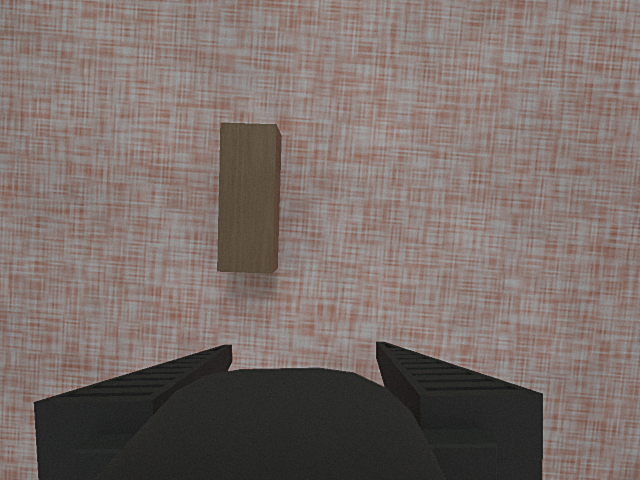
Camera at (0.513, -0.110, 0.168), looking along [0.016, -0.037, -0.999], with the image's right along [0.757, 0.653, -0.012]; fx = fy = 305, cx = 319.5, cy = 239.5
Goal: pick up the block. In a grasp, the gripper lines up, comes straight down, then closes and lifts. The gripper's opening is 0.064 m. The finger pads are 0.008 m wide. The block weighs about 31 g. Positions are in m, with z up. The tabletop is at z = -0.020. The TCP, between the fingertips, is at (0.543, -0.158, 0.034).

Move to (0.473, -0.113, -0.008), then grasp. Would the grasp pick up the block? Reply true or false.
true

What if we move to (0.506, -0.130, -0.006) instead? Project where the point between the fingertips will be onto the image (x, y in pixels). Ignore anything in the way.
(291, 245)
